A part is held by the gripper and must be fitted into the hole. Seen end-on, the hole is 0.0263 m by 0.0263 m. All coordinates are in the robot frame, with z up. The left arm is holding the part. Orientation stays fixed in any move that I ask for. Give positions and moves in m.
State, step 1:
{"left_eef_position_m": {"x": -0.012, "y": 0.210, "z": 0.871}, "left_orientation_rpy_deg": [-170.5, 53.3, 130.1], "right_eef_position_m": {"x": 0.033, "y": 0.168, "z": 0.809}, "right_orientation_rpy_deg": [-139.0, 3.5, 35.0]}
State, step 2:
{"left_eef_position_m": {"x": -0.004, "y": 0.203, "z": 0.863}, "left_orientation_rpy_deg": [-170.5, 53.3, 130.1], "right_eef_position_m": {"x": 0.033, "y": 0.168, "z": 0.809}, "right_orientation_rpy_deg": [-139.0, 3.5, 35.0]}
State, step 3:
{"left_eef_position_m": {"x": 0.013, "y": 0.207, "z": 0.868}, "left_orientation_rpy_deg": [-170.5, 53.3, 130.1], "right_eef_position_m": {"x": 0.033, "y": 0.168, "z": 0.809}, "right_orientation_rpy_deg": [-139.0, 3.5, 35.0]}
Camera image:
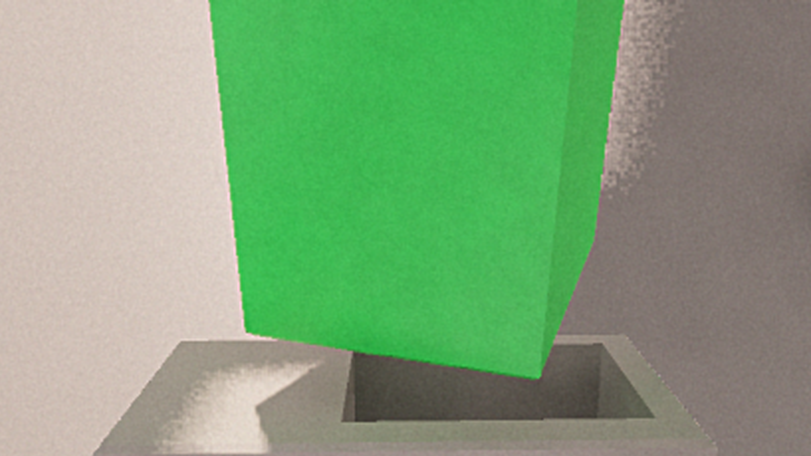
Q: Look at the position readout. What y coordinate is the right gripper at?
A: 0.168
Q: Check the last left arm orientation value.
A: [-170.5, 53.3, 130.1]
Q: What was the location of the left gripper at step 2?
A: {"x": -0.004, "y": 0.203, "z": 0.863}
